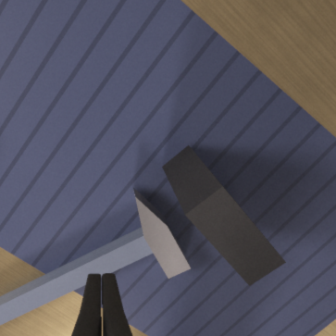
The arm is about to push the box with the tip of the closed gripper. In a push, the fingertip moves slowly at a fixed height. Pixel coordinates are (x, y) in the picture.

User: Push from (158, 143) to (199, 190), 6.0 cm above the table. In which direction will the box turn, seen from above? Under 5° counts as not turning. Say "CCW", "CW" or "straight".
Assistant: straight
